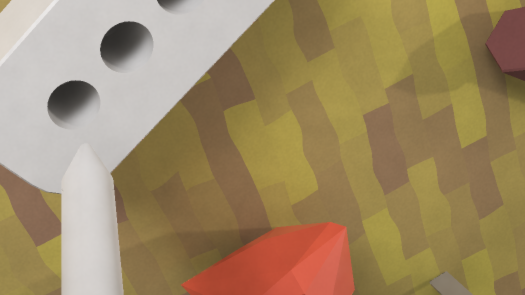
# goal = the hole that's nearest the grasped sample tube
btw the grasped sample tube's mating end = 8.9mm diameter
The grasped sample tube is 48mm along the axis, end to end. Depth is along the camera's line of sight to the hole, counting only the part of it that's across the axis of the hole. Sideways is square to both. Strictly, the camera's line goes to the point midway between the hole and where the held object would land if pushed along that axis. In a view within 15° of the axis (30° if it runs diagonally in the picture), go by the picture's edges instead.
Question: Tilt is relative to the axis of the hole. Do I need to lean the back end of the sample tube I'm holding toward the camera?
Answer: Yes.
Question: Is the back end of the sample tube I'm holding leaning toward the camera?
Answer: No.
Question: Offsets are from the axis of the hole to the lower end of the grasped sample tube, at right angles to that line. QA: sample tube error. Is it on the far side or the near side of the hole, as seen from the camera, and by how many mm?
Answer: Far side, 3.5 mm
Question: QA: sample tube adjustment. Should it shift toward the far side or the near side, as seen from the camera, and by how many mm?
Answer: Near side, 3.5 mm
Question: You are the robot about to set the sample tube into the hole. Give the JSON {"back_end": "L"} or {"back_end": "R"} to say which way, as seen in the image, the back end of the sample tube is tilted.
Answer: {"back_end": "L"}
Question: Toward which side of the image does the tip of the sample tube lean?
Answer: Right
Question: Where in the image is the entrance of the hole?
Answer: [74, 105]
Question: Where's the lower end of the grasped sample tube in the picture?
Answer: [85, 147]
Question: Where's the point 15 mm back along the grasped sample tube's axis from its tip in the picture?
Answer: [88, 217]
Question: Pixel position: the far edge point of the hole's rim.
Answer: [83, 127]
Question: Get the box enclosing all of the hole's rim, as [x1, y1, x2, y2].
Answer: [47, 80, 100, 129]
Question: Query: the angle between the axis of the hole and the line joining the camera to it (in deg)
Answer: 28
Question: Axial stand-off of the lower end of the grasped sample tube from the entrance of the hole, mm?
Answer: 10.2 mm
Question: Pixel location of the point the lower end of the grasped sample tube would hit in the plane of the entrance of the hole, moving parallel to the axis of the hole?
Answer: [75, 122]
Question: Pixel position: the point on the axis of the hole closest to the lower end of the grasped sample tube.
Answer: [84, 129]
